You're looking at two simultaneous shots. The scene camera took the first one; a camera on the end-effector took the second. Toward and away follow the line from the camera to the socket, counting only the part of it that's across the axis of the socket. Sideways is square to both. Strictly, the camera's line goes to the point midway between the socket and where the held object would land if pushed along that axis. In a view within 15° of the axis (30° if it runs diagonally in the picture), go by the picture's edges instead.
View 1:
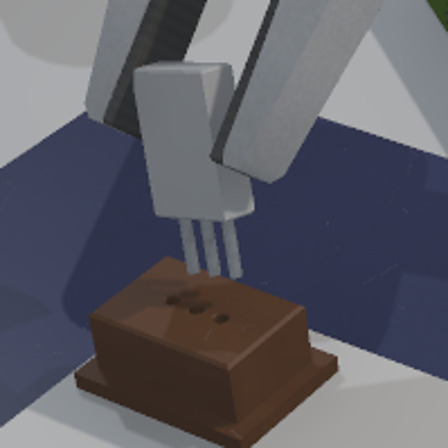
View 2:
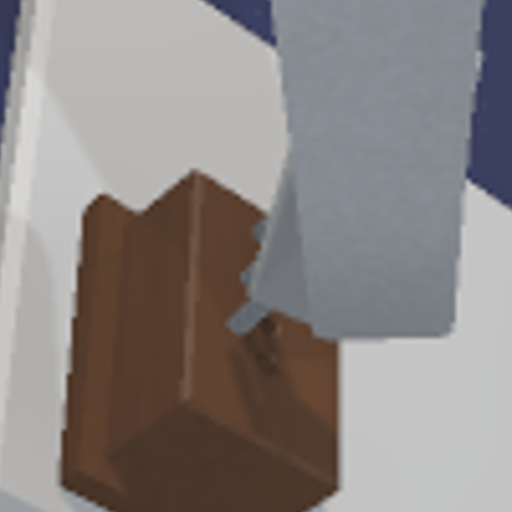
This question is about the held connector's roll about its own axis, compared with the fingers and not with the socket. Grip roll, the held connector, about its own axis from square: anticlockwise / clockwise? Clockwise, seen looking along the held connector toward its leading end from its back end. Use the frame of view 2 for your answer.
clockwise
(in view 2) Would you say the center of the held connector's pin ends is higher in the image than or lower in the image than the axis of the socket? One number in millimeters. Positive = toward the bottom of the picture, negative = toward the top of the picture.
-3.0
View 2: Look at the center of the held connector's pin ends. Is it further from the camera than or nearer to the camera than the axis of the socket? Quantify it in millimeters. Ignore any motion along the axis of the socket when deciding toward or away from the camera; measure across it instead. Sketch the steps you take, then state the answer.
View 2: leading end at (250, 279), socket at (269, 323)
View 1: leading end at (215, 274), socket at (196, 308)
Let g be the gap along the axis, d the offset away from view 2's camera, and s the offset downward in view 2
s ≈ -3.0 mm
In view 2 it looks 0.7 mm out along the axis: 0.82 g + 0.57 d + 0.01 s = 0.7
In view 1 it looks 3.5 mm out along the axis: 0.81 g - 0.58 d - 0.08 s = 3.5
Solving: g = 2.4 mm, d = -2.2 mm
=> nearer, 2.2 mm
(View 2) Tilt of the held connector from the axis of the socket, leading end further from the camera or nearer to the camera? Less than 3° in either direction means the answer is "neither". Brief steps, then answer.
If it were straight, the held connector would be seen about 56° from end-on
It's seen about 35° from end-on
Its back end leans 56 - 35 = 21° nearer to the camera, so its leading end points further from the camera
=> further
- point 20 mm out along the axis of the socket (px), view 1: (171, 160)
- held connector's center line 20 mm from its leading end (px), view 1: (186, 102)
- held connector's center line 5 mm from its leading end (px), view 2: (284, 248)
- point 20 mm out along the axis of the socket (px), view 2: (488, 165)
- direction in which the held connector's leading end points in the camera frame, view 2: [-0.48, 0.28, 0.83]
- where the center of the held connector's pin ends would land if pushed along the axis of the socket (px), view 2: (226, 297)
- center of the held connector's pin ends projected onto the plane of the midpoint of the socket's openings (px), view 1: (217, 291)
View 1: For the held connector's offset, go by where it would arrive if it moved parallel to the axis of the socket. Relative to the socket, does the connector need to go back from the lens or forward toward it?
Forward toward the lens, 2.6 mm.
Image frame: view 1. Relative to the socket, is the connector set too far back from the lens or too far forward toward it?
Too far back from the lens, 2.6 mm.
